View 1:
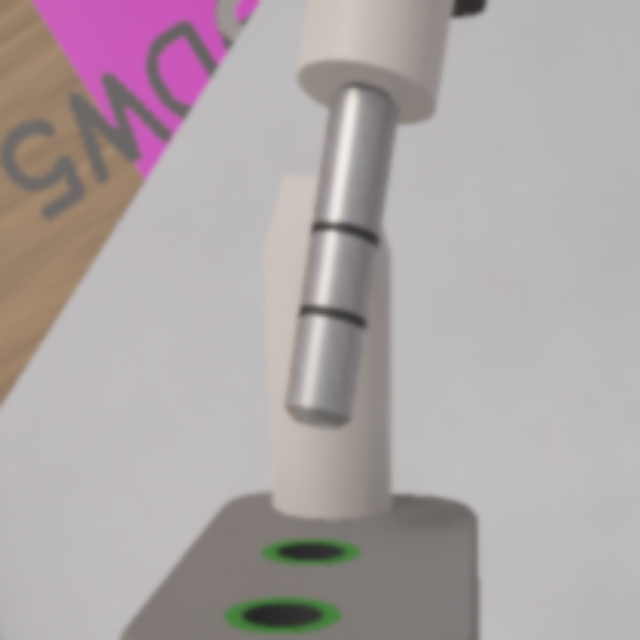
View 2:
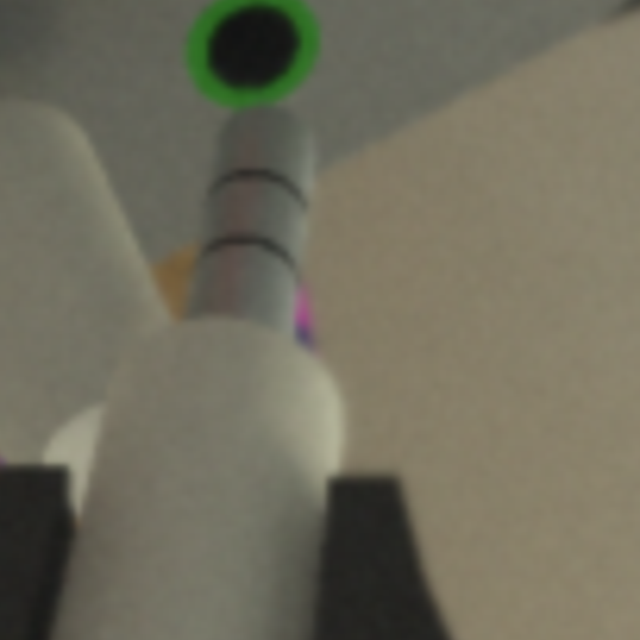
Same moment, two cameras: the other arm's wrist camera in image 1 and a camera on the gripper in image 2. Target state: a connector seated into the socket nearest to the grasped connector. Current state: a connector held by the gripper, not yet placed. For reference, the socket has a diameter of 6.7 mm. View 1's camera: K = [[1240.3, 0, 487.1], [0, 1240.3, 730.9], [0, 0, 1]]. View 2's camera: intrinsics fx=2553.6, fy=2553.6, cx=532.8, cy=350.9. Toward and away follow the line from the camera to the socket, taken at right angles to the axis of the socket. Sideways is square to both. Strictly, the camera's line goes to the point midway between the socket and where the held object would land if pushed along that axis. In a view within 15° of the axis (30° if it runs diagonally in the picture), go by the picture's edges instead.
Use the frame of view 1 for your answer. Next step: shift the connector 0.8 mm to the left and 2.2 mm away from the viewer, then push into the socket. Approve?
No. That move goes the wrong way. Swing the connector's tail end 10° to the left and 18° toward the viewer, pivoting on its leading end. Shift the connector 0.8 mm to the left and 2.2 mm toward the viewer. Then slide it straight in.
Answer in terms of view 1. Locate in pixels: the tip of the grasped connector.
(316, 423)
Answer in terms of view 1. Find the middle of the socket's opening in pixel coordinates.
(311, 551)
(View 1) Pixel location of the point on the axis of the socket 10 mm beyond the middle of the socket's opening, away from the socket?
(308, 445)
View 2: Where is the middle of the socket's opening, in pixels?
(253, 47)
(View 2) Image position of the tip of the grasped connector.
(267, 140)
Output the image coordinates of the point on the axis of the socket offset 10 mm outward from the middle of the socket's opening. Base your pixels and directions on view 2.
(295, 116)
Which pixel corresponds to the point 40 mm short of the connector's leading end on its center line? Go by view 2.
(206, 530)
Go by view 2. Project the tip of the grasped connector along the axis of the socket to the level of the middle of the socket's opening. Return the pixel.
(220, 58)
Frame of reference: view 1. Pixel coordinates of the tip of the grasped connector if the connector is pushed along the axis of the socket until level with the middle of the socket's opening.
(319, 545)
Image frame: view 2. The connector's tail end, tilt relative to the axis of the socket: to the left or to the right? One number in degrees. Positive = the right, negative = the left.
-18
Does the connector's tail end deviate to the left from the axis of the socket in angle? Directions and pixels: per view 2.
Yes
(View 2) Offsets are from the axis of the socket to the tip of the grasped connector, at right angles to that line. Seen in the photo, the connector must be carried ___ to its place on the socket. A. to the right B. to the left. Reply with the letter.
A
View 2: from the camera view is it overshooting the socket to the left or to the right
to the left
